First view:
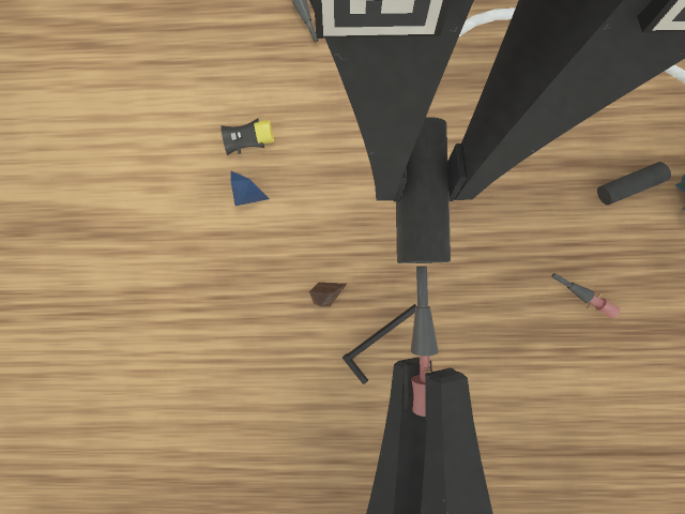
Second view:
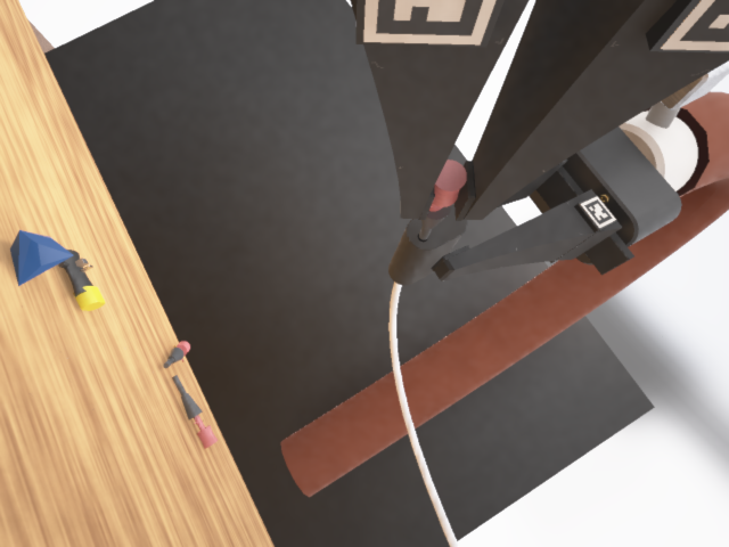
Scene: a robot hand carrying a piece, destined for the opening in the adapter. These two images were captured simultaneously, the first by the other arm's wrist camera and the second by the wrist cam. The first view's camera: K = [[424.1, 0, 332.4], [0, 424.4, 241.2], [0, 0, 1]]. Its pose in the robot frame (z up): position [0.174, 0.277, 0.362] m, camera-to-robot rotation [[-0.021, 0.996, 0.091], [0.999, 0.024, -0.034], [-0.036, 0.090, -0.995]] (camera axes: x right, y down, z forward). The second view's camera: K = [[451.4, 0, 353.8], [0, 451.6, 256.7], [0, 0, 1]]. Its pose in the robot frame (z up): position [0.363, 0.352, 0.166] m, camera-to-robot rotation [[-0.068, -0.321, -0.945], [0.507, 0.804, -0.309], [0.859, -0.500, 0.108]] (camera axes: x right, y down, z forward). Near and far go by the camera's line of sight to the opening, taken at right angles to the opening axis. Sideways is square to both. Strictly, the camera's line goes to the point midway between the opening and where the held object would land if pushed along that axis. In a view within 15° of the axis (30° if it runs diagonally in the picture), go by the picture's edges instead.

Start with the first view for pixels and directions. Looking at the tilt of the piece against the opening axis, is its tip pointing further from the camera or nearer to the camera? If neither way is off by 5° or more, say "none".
nearer
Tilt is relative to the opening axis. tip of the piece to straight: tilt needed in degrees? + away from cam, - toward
+7.6°
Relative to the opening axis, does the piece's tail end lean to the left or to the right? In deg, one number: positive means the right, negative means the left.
0.5
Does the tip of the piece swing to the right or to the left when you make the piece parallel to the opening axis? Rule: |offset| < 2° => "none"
none
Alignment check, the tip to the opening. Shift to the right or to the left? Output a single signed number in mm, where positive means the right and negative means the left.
0.0
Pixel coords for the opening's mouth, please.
[421, 263]
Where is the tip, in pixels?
[421, 266]
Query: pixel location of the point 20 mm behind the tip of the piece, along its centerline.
[423, 322]
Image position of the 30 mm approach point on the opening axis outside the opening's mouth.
[423, 349]
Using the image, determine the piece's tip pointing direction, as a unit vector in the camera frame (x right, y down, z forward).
[-0.04, -1.00, -0.06]
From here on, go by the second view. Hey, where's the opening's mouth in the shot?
[422, 236]
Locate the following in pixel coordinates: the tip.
[423, 235]
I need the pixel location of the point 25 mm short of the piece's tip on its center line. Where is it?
[434, 211]
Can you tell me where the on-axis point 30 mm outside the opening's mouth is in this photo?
[443, 200]
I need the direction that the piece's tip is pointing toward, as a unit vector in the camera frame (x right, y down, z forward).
[0.01, 0.28, 0.96]
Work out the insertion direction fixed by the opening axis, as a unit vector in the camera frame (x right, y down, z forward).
[-0.09, 0.37, 0.93]
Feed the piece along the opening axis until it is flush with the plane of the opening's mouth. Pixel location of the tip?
[422, 236]
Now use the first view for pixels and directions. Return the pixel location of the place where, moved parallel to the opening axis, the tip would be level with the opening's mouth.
[421, 263]
